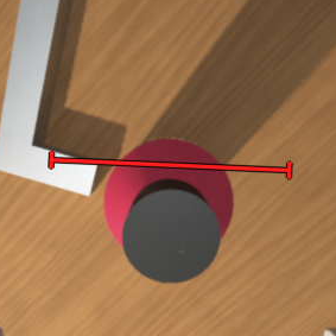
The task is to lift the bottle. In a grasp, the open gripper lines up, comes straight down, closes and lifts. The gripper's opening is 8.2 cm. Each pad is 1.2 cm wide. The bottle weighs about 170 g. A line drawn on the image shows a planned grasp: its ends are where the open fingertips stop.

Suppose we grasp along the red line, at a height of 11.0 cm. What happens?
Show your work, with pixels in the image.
Open fingertips: (51, 159) and (289, 170)
Way in: clear.
The fingers overlap it by 2.5 cm from their tips.
They meet a corner or a slope.
That's too steep for friction to hold.
Answer: It slips out as the fingers close.
